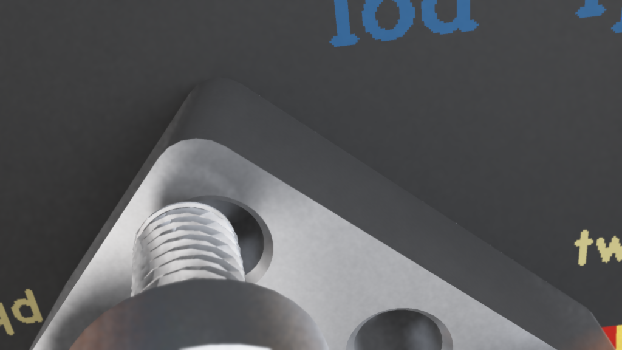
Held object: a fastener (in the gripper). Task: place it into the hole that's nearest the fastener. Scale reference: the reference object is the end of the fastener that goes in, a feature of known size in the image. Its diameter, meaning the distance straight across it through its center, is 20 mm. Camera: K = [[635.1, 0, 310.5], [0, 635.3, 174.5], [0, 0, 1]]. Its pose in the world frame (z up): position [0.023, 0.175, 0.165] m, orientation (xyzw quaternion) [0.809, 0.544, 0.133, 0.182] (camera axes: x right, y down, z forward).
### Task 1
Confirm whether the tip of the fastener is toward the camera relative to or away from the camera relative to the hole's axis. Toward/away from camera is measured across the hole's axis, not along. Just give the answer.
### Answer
Toward
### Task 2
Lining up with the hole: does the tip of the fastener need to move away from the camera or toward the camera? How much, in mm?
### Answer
Away, 3 mm
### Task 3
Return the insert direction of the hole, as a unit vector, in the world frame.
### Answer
[0.00, 0.00, -1.00]
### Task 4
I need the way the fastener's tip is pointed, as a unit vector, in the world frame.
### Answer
[-0.08, -0.19, -0.98]
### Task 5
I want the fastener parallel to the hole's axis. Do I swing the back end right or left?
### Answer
Left
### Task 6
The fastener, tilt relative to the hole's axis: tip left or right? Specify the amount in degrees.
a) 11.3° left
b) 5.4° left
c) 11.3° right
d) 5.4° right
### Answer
a
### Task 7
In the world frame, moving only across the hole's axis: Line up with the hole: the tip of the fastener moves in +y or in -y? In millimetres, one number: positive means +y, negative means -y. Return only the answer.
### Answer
2
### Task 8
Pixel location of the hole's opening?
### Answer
(214, 247)
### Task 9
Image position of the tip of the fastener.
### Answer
(186, 244)
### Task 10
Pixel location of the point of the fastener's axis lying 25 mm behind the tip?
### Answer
(193, 326)
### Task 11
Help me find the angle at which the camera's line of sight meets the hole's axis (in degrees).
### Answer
33.3°
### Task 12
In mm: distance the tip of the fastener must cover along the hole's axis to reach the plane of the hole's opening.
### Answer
6 mm
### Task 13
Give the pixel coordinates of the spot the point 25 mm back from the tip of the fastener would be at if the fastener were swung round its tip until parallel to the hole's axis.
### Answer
(161, 328)
